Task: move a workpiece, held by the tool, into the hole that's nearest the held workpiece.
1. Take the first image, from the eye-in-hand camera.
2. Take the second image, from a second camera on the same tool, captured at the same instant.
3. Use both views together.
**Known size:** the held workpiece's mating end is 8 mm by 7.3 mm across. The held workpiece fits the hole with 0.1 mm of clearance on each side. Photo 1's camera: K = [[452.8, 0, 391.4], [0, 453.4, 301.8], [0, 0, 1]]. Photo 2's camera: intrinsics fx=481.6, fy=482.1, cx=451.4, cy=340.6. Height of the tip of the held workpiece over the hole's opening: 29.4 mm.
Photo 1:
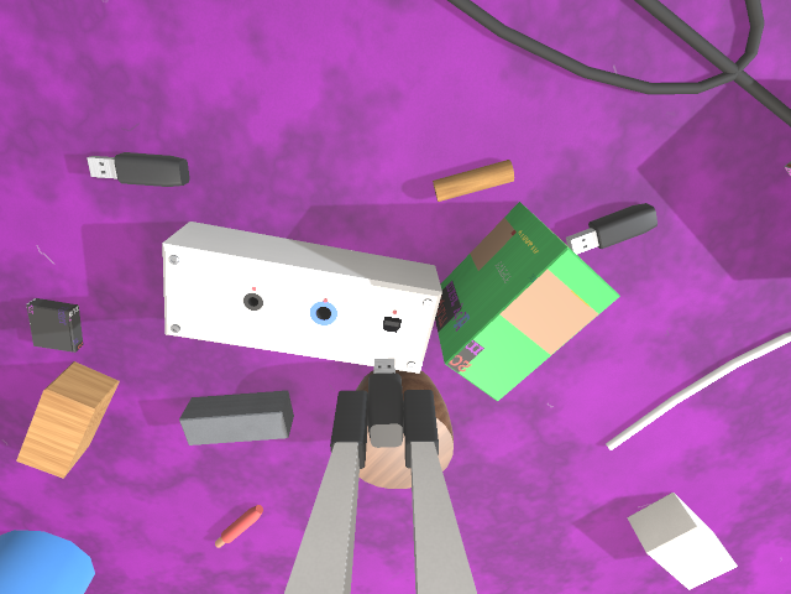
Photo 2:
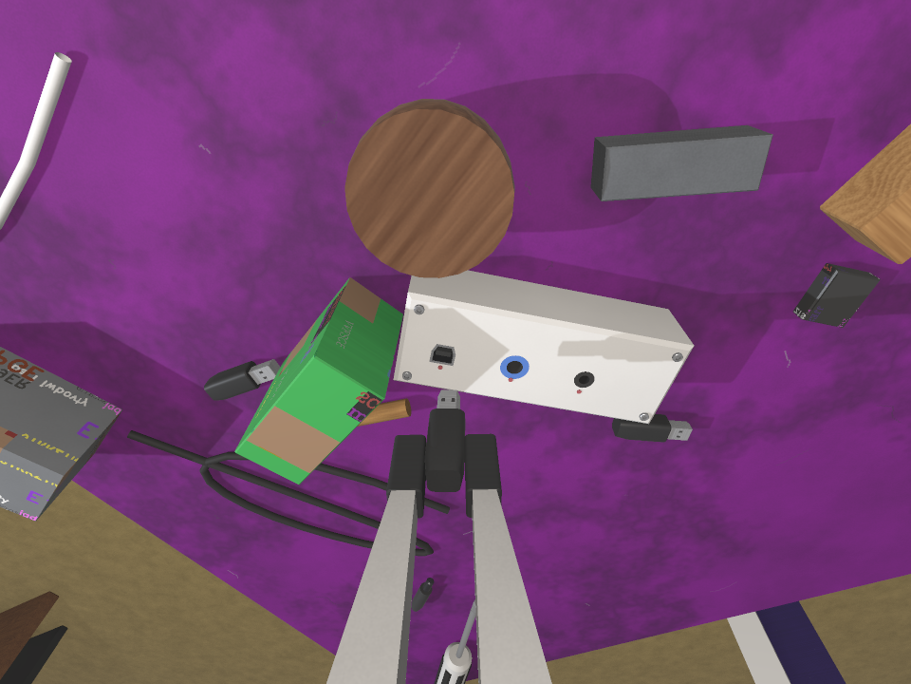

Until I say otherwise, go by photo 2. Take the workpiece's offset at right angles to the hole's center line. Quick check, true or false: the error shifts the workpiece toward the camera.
True
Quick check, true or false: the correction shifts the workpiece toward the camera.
False
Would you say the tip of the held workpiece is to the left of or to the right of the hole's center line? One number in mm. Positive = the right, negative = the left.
3.3
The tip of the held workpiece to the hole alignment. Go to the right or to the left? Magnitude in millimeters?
3.3 mm left
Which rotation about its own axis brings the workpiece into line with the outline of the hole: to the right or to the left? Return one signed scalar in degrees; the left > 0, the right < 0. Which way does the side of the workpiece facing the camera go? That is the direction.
-12
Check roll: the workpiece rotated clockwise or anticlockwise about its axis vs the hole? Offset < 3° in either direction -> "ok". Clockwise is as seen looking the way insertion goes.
anticlockwise
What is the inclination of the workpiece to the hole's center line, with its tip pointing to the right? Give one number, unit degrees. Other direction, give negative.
1
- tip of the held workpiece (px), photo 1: (384, 366)
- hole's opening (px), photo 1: (391, 324)
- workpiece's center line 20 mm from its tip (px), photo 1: (385, 398)
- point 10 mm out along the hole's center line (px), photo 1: (392, 336)
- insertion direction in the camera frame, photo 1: [-0.02, -0.46, 0.89]
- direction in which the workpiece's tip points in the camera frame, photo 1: [-0.03, -0.45, 0.89]
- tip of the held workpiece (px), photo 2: (449, 397)
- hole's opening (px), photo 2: (443, 354)
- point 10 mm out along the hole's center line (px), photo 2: (442, 369)
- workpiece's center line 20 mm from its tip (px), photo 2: (446, 436)
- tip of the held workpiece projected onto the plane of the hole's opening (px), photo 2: (451, 351)
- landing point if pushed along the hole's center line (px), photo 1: (384, 328)
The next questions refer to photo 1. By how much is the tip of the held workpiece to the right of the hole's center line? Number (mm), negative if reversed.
-3.4
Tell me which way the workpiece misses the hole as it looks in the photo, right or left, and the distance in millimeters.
Left, 3.4 millimeters
